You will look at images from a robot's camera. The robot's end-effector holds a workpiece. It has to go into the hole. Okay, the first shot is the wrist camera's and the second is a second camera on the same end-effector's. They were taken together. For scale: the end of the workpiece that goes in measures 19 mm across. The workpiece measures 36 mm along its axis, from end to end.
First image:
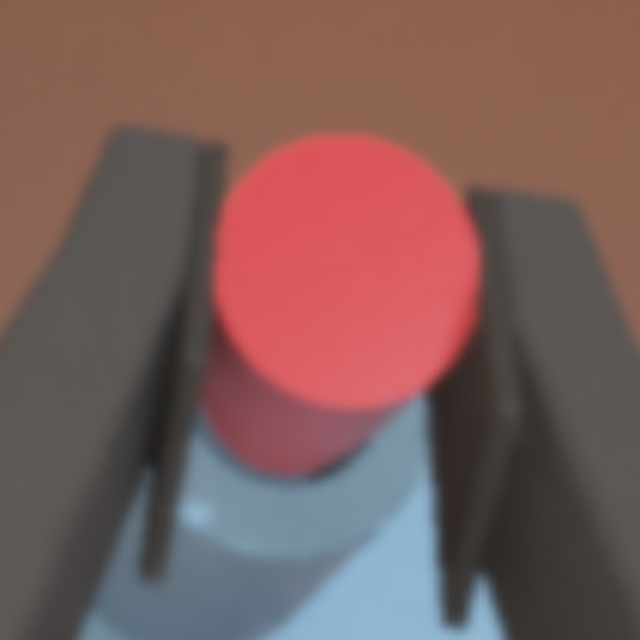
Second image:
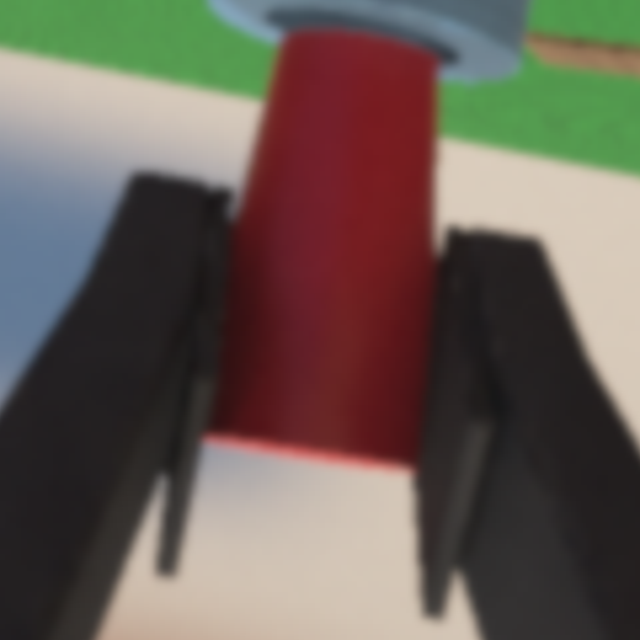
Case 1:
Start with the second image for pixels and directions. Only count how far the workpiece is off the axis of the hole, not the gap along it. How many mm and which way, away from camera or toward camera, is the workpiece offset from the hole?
1.3 mm toward the camera.

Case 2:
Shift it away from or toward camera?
Away

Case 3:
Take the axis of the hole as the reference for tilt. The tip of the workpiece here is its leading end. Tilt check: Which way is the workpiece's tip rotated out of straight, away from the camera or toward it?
The tip is rotated 3° away from the camera.

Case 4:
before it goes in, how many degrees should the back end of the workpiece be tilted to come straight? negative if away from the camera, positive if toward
-3°

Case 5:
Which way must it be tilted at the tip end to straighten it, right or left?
right

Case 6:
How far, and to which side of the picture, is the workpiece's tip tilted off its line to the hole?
4° to the left

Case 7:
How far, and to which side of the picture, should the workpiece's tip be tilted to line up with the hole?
4° to the right
